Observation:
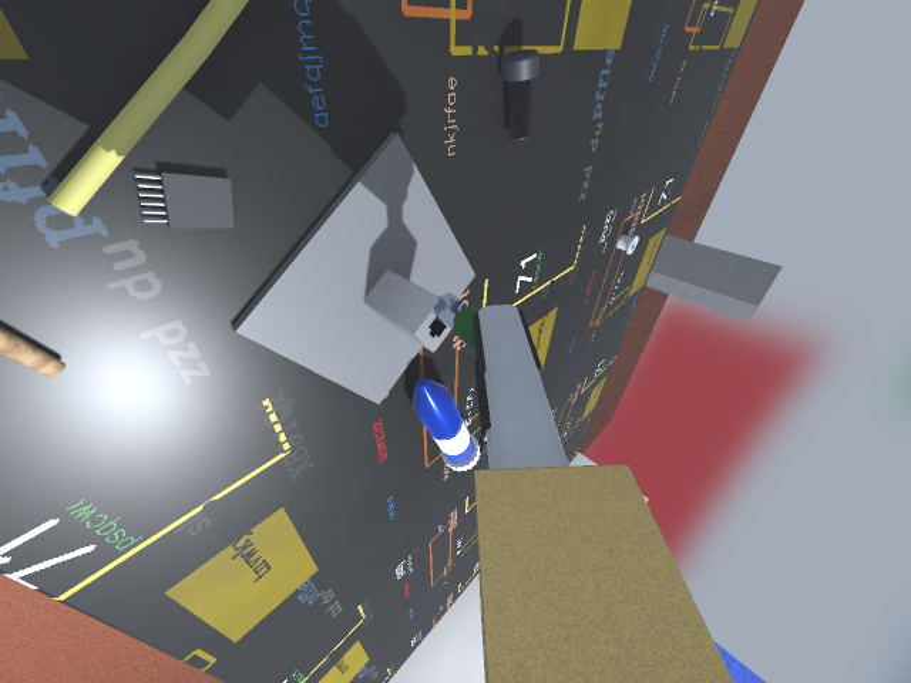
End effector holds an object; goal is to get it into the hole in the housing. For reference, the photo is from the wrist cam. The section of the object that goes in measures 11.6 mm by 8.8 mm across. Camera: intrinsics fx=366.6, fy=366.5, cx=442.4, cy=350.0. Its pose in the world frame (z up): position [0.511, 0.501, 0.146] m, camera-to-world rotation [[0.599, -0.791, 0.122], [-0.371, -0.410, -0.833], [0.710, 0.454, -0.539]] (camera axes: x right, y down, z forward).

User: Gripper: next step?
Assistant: Swing the object's tail end 6.7° up in the image and 7.1° away from the camera, pivoting on its tip. Turn it 32.9° counterclockwise, as seen from its tail end. Move the object 10.2 mm down in the image and 7.2 mm away from the camera. Then guide it straight in.

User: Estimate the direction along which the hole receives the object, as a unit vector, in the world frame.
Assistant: [0.00, 0.00, -1.00]

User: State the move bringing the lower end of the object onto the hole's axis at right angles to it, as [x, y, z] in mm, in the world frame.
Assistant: [-8.2, -9.4, 0.0]

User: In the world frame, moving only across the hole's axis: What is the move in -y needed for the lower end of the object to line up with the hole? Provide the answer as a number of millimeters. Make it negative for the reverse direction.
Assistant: 9.4

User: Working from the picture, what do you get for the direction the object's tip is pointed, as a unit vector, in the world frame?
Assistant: [0.14, -0.09, -0.99]

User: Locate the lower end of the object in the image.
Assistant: [443, 305]

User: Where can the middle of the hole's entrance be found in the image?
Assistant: [437, 326]

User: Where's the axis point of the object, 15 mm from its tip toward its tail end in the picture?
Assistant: [463, 320]

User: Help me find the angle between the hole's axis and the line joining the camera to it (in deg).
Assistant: 54.8

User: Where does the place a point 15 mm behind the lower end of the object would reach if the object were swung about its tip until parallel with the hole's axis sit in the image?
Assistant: [468, 318]

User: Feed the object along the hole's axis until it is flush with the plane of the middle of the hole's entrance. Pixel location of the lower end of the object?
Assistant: [440, 303]
